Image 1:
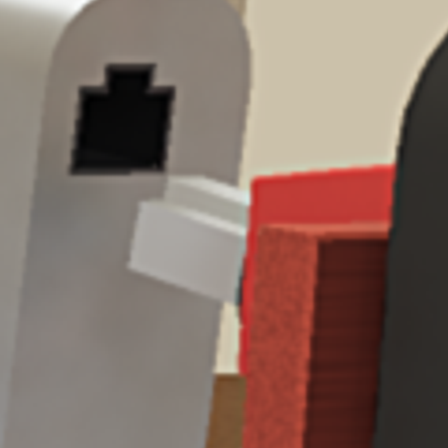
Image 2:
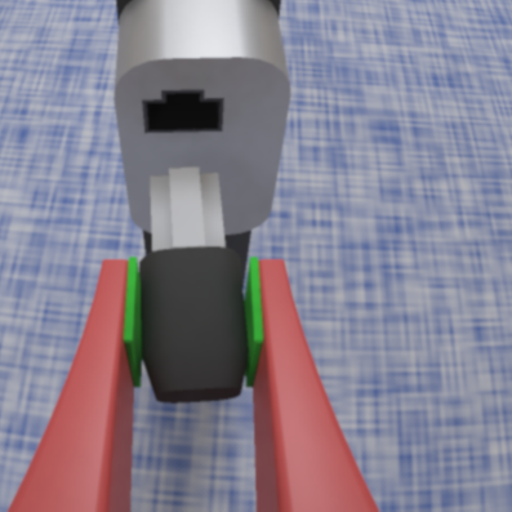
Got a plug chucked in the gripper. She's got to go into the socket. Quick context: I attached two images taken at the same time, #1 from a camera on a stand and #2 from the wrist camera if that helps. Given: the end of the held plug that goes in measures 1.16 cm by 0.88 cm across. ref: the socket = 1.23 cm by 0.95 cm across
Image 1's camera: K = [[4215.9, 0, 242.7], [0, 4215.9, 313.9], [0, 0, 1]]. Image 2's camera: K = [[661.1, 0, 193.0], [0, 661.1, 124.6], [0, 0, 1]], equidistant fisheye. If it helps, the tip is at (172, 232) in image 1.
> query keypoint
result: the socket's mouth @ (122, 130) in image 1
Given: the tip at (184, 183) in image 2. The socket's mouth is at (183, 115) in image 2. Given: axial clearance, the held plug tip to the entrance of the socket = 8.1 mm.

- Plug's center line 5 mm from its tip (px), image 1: (211, 245)
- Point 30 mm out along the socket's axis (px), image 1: (357, 185)
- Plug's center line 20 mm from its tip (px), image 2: (191, 290)
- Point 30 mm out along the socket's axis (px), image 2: (187, 273)
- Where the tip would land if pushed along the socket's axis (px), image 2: (183, 146)
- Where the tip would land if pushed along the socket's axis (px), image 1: (111, 216)
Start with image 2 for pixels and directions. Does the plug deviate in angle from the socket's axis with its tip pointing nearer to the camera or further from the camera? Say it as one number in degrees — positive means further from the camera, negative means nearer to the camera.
-4
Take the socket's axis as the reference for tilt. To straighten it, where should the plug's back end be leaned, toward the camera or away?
It should be leaned toward the camera.
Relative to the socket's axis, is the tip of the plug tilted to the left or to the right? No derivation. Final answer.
Left
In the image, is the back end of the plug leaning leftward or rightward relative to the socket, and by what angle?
Rightward, 2°
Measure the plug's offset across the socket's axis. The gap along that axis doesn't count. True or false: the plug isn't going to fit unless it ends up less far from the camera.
True
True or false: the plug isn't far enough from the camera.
False
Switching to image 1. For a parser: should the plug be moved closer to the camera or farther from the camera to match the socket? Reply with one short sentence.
It should be moved closer to the camera.
